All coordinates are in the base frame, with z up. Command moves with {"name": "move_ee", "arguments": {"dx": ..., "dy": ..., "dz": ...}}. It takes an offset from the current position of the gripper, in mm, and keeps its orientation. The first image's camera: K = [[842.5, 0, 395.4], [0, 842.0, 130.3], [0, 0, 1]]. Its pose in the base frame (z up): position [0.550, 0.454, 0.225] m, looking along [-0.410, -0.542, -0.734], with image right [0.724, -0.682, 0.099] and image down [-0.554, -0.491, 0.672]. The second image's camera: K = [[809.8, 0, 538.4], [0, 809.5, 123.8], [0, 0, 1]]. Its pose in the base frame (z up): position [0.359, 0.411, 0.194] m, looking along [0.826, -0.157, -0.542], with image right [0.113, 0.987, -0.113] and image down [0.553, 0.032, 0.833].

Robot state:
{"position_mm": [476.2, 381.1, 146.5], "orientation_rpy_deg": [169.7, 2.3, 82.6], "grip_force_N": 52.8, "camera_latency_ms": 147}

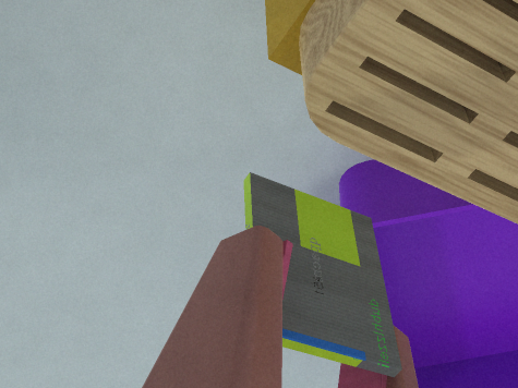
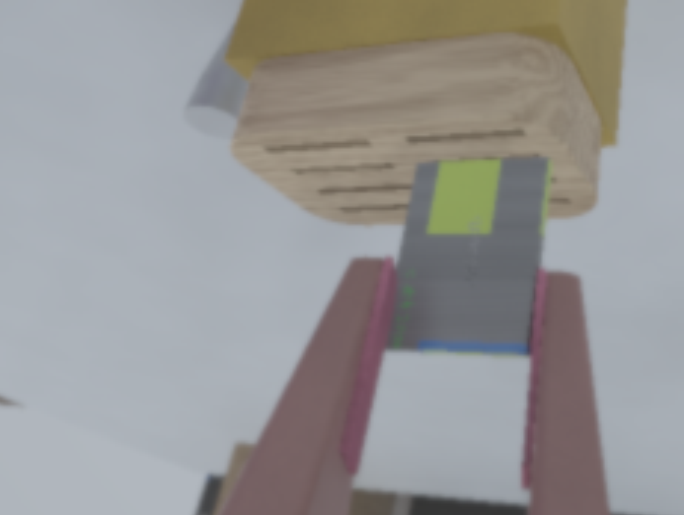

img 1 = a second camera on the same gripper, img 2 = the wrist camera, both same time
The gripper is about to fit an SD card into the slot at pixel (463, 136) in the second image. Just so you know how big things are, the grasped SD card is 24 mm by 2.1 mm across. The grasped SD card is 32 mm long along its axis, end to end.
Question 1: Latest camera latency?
147 ms
